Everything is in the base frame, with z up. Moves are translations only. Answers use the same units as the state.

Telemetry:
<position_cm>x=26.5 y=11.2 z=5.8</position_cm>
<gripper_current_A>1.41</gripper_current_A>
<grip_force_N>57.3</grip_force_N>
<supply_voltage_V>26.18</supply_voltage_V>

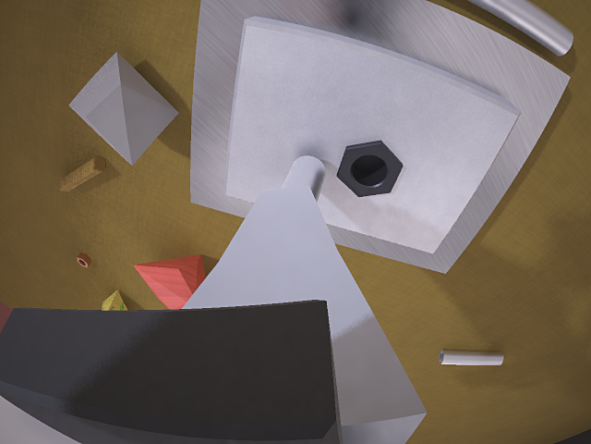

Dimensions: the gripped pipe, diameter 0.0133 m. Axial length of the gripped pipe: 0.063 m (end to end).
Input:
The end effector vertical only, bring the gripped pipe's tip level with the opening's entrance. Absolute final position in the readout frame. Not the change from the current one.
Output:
x=26.5 y=11.2 z=5.5
